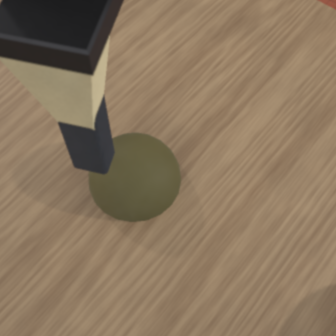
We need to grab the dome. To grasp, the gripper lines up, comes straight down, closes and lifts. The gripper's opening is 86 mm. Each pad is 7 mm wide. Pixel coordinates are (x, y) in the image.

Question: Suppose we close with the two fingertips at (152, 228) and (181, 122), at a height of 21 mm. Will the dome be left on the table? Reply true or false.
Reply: true
